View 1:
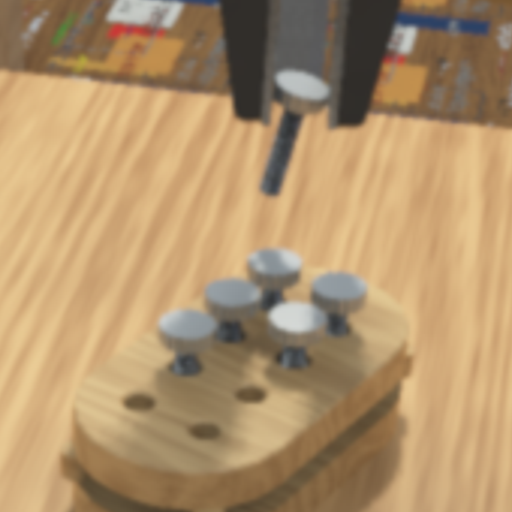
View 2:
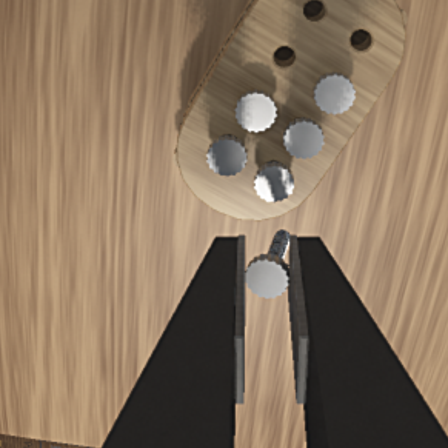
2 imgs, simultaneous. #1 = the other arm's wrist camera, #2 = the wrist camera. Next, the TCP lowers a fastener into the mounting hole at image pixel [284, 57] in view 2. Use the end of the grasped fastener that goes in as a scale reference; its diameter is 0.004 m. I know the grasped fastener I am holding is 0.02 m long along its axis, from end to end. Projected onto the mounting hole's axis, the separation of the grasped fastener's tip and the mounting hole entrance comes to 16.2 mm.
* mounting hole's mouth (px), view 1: [250, 393]
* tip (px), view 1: [269, 191]
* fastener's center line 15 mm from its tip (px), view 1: [293, 113]
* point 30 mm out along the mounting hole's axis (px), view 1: [262, 228]
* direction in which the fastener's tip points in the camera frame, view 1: [-0.22, 0.71, 0.67]
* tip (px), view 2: [282, 236]
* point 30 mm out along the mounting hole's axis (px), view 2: [291, 92]
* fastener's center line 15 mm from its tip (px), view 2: [271, 267]
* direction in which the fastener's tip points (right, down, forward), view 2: [0.21, -0.48, 0.85]
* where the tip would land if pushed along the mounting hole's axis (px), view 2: [280, 207]
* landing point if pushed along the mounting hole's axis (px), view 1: [263, 273]

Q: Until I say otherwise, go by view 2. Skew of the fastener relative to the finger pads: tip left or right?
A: right

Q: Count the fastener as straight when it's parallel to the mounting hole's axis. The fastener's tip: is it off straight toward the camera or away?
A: Away, by 2°.

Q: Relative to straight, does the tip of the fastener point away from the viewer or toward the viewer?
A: away

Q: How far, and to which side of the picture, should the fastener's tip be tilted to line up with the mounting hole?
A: 12° to the left

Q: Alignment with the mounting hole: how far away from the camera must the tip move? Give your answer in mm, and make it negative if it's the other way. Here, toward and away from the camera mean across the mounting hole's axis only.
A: -39.0

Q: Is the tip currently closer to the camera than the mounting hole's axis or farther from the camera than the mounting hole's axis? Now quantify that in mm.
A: 39.0 mm farther
